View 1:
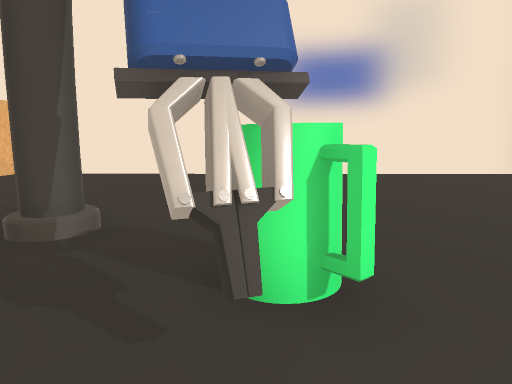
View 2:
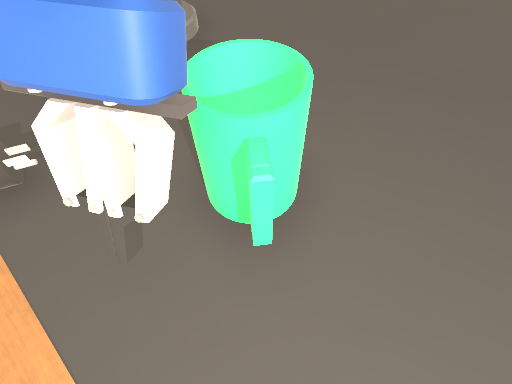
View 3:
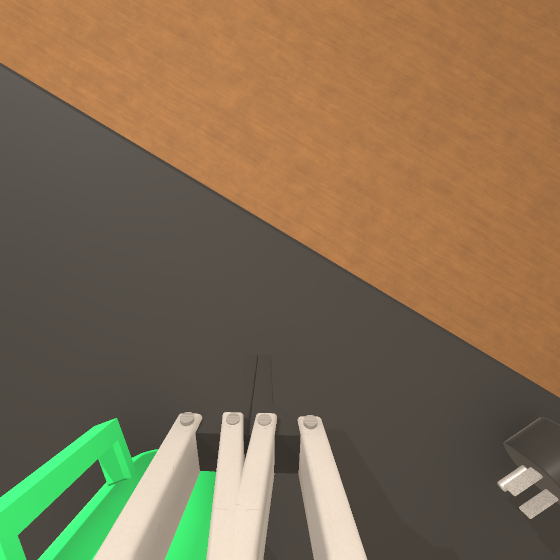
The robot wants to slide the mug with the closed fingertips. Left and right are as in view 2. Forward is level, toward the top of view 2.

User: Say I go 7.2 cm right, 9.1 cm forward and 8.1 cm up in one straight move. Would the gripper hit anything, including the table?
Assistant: Yes
